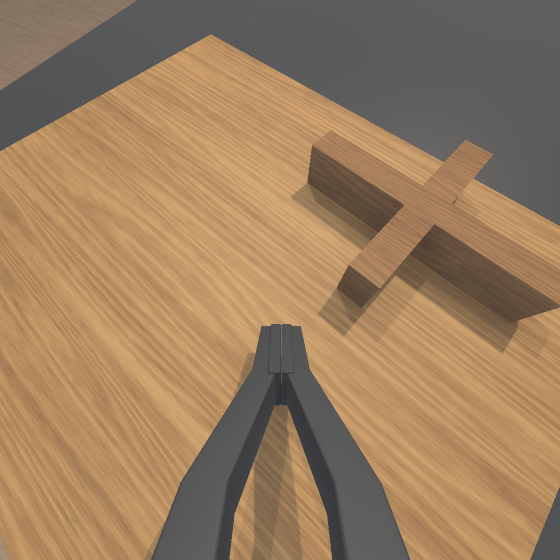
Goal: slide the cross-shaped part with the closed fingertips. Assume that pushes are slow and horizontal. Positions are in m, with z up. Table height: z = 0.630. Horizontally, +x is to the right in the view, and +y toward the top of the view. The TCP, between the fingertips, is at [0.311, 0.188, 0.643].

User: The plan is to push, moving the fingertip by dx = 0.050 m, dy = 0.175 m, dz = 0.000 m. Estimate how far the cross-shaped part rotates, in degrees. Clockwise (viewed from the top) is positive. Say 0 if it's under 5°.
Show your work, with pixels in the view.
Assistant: The push goes from [281, 340] to [341, 121].
In the view, it goes mostly up.
The center of mass is at [414, 221]. Projected to the push's height, it's at [412, 225].
The push's line passes left of the center of mass.
Pushing up, left of the center of mass, turns it clockwise.
Answer: 48
